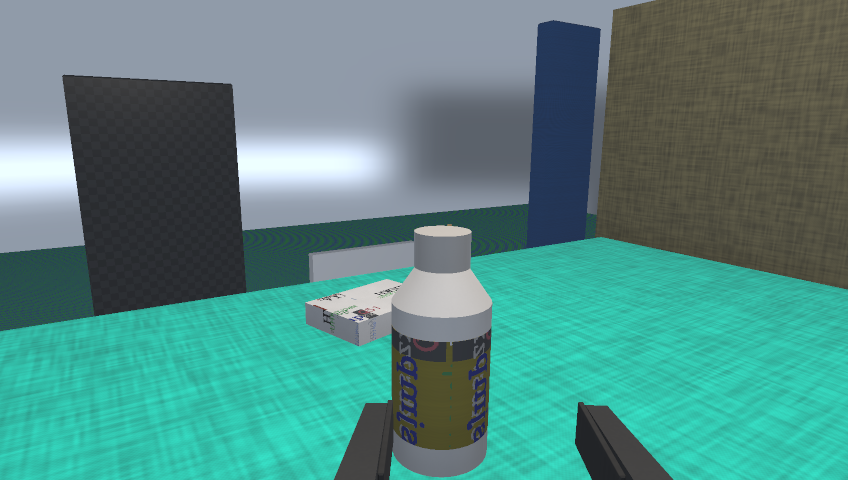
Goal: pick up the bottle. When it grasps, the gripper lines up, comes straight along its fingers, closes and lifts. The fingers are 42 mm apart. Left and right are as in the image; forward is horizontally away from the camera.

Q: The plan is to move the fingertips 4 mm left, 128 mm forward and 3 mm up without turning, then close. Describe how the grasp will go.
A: It slips out as the fingers close.

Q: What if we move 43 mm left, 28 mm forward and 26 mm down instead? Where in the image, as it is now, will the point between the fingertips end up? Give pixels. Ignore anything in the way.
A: (325, 448)

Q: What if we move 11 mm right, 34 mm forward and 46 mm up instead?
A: (515, 203)

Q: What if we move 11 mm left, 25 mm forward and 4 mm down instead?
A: (433, 386)

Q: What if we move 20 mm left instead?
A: (398, 421)
